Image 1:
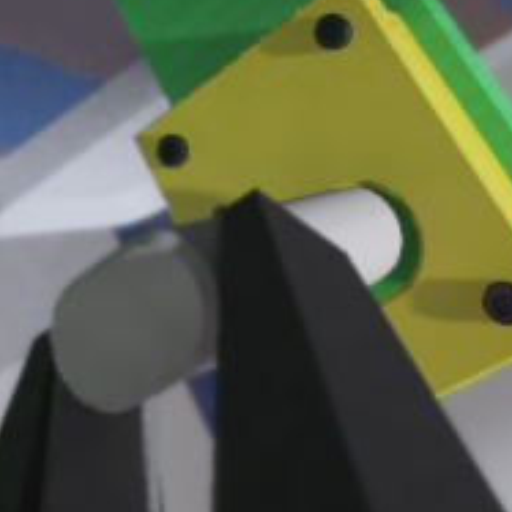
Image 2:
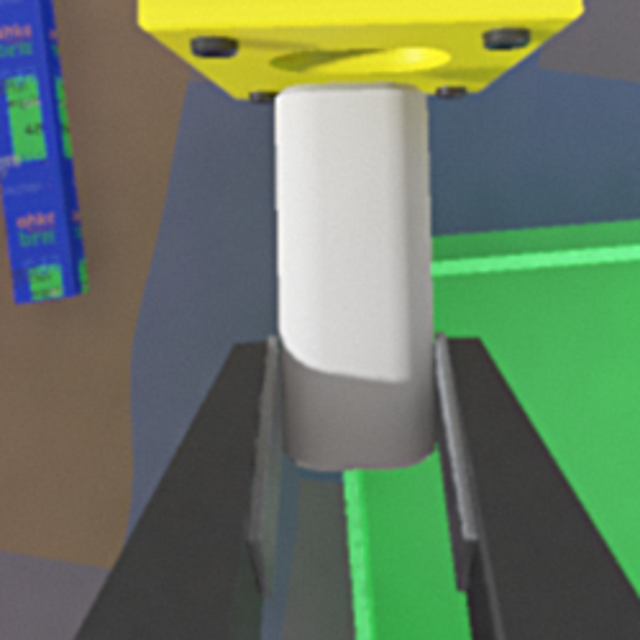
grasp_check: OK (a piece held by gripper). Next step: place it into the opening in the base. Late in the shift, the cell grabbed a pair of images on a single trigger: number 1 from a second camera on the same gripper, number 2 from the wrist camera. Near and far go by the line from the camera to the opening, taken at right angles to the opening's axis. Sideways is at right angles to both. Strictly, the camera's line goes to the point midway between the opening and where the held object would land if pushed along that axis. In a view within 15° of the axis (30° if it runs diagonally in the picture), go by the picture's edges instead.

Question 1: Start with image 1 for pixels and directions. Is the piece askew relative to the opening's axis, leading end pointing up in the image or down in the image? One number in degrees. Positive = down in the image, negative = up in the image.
-1
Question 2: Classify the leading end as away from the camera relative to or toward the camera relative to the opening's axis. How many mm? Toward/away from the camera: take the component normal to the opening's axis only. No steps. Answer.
Toward, 1 mm
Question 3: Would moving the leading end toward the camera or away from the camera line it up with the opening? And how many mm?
Away, 1 mm
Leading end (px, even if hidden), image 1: [335, 247]
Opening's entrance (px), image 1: [342, 255]
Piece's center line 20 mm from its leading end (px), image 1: [256, 276]
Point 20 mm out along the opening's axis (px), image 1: [266, 282]
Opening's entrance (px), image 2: [359, 61]
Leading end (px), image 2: [351, 89]
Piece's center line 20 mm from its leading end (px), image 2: [355, 259]
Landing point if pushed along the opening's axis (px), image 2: [350, 63]
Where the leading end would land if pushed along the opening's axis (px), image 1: [345, 244]
